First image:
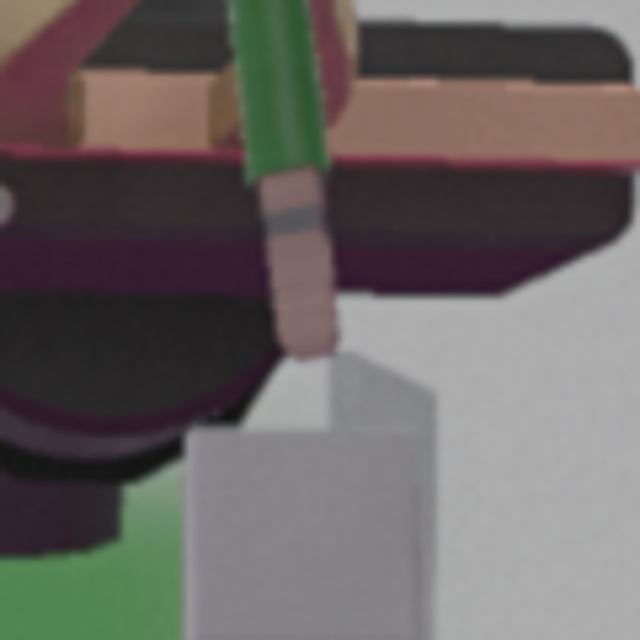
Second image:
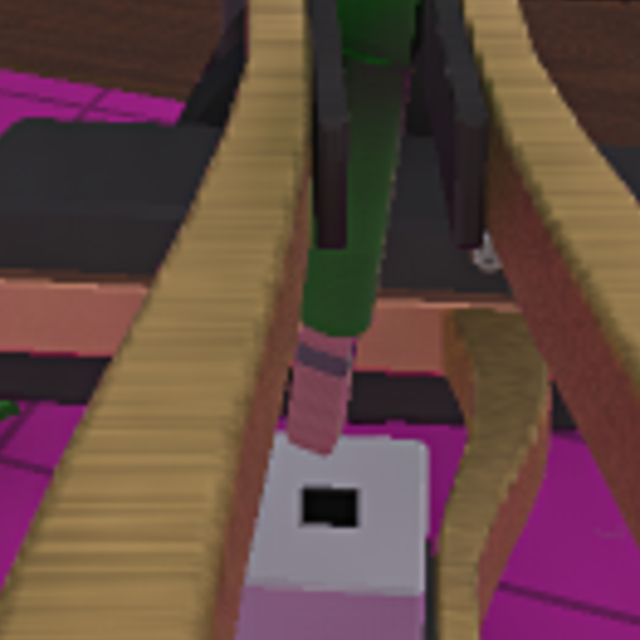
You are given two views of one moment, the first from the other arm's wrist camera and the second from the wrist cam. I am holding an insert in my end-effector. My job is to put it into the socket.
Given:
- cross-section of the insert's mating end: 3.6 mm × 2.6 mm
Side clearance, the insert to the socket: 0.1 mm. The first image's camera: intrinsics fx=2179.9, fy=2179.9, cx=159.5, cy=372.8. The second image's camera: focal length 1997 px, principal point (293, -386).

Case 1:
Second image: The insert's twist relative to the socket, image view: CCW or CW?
CW

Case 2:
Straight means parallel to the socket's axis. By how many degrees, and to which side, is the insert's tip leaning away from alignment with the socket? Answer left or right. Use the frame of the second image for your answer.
5.8 degrees, left

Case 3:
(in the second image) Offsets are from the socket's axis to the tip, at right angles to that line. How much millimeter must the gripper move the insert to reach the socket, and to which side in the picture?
1.3 mm to the right

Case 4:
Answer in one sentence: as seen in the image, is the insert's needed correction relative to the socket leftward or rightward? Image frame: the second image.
Its needed correction is rightward.

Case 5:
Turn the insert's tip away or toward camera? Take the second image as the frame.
away

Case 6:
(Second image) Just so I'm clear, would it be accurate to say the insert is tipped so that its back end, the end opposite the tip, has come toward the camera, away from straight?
No
